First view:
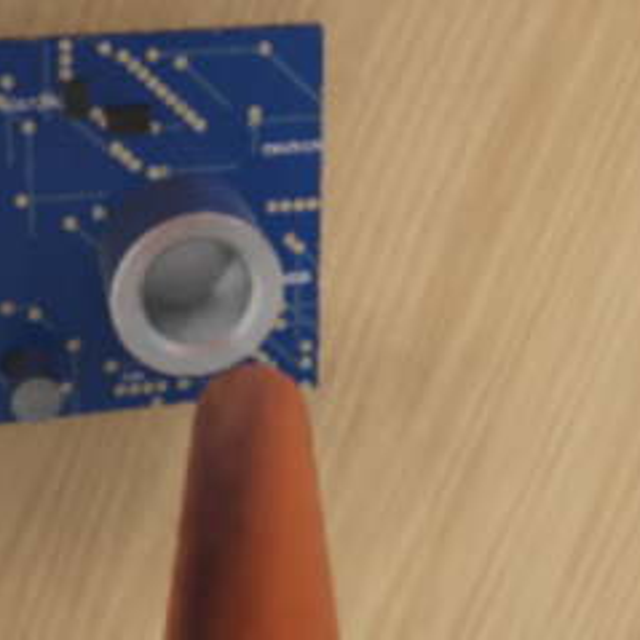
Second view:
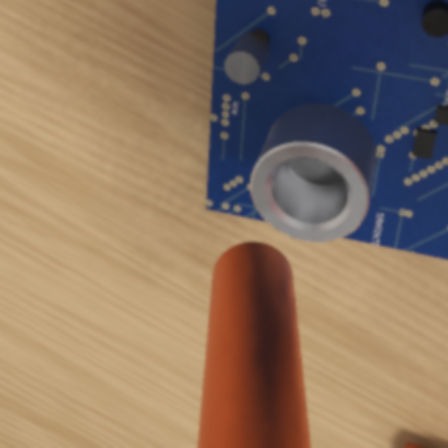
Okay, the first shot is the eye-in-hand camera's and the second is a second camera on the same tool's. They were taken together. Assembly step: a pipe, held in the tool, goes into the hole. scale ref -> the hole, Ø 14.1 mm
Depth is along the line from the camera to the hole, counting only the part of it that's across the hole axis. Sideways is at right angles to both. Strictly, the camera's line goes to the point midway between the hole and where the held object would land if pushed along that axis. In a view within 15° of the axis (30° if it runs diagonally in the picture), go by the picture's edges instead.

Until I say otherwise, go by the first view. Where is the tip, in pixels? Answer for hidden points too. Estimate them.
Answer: [251, 422]

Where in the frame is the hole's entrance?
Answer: [198, 296]

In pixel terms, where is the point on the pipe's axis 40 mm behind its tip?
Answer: [251, 584]

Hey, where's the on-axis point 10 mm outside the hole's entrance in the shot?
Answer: [214, 333]

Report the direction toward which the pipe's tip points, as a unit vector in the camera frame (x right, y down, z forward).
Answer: [0.00, 0.00, 1.00]

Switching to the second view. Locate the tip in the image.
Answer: [252, 278]

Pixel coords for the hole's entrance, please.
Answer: [308, 195]

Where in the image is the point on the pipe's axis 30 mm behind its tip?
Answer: [253, 409]

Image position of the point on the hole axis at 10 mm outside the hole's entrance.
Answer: [297, 229]

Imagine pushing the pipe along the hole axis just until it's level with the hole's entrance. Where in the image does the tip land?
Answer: [280, 198]

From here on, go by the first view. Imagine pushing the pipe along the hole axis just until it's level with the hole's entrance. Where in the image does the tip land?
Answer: [213, 331]

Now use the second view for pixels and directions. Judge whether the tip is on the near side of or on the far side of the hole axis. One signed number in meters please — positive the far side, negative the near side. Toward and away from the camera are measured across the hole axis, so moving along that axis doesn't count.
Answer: 0.0026

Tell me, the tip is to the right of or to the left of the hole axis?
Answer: left

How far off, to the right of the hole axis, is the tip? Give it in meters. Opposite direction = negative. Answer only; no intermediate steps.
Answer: -0.0045

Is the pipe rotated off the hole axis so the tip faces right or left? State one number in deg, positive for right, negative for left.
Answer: -11

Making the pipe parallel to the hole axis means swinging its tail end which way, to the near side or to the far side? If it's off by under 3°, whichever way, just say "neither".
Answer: far side

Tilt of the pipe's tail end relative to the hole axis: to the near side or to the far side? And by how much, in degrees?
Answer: near side, 15°

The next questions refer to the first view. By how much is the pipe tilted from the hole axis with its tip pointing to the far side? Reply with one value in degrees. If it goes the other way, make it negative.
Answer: 17

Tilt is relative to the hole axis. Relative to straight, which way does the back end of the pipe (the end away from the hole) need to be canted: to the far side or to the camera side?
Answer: Far side
